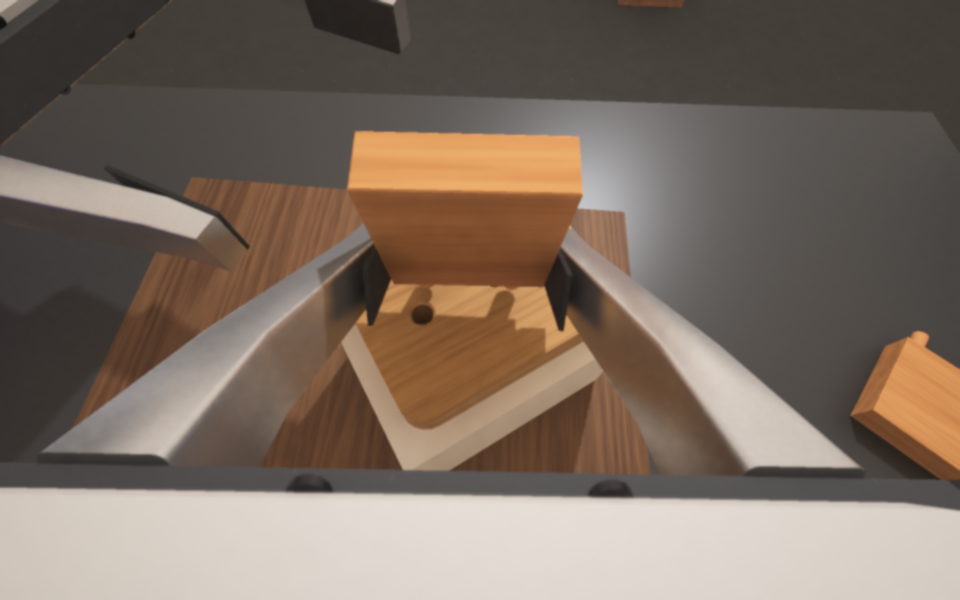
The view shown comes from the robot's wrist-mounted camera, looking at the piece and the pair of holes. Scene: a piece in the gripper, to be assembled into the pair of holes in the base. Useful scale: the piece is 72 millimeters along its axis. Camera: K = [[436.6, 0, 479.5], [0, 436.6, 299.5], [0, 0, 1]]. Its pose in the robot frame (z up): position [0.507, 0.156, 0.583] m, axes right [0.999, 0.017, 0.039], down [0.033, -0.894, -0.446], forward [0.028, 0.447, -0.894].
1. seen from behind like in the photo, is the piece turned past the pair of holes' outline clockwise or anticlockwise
clockwise
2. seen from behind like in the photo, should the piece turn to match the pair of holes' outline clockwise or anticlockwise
anticlockwise
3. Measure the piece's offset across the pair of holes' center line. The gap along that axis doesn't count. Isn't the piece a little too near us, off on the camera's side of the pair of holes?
No
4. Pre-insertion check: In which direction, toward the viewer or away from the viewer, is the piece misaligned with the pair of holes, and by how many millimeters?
Away from the viewer, 4 mm
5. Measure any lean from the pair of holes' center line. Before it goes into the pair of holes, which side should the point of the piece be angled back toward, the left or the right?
It should be angled back toward the left.
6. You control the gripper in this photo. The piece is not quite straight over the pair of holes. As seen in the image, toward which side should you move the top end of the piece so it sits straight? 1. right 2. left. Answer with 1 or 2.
1
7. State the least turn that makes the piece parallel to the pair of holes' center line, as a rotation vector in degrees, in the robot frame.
[-8, 1, 0]
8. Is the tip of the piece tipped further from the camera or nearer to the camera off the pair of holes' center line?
further
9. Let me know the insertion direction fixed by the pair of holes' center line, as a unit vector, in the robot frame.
[0.00, 0.00, -1.00]
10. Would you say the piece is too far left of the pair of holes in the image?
No
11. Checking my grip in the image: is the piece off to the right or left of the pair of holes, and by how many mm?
Right, 4 mm
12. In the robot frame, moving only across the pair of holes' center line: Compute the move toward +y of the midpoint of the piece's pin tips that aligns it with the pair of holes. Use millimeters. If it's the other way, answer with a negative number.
-4
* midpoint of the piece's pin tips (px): (469, 280)
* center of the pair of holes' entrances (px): (459, 294)
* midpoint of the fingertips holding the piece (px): (468, 249)
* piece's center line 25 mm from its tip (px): (468, 252)
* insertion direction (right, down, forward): [-0.04, 0.45, 0.89]
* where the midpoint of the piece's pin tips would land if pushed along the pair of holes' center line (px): (469, 285)
